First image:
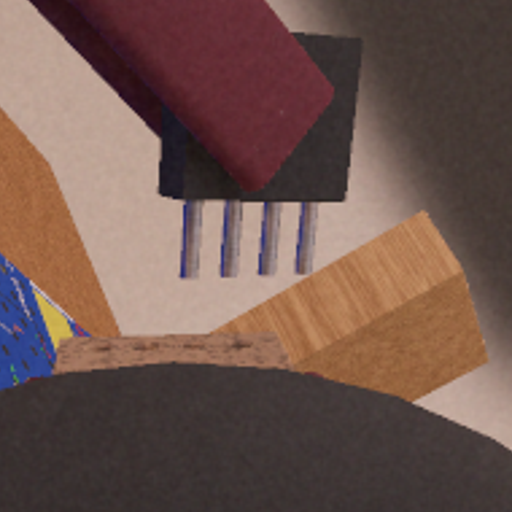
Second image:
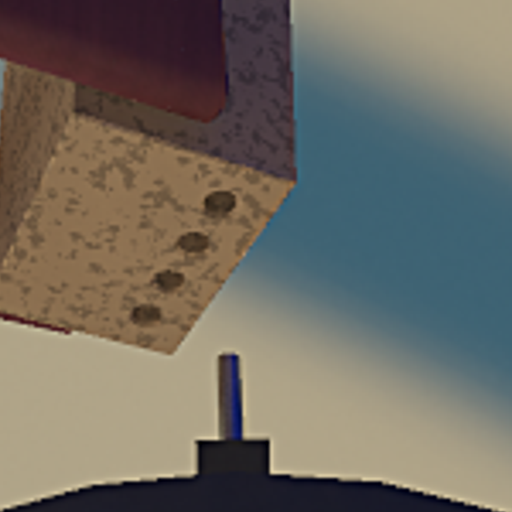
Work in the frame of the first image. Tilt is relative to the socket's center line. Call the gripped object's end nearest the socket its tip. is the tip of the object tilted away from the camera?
no
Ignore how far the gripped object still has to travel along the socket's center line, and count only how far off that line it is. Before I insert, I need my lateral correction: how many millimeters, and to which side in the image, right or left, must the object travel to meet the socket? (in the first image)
14 mm, left
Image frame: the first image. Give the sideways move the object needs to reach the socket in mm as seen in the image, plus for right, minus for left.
-14 mm
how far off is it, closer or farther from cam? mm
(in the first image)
farther, 15 mm
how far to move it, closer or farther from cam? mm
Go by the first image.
closer, 15 mm
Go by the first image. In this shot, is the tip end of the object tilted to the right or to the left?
It's tilted to the left.
